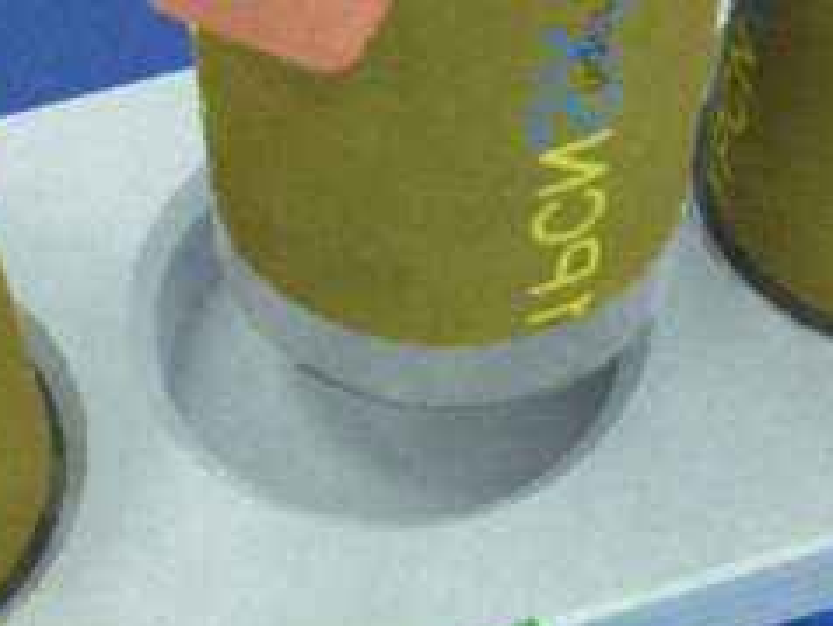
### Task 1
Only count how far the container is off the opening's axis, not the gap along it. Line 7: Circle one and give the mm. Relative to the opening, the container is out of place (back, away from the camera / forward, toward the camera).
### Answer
Back, away from the camera, 3.7 mm

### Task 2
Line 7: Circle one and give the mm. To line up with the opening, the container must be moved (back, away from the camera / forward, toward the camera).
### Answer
Forward, toward the camera, 3.7 mm

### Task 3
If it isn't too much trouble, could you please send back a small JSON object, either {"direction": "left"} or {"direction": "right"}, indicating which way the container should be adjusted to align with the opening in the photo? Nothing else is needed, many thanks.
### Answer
{"direction": "left"}

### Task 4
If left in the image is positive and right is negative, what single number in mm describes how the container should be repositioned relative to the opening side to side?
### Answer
+4.6 mm

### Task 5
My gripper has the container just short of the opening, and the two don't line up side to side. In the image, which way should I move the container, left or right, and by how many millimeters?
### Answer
Left, 4.6 mm

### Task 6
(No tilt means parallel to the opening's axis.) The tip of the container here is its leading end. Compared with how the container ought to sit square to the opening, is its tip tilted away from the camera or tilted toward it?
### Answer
Toward it

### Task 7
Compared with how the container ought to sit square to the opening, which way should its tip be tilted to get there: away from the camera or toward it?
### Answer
Away from the camera

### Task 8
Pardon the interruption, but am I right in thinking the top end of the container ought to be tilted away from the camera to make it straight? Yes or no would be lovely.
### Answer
No
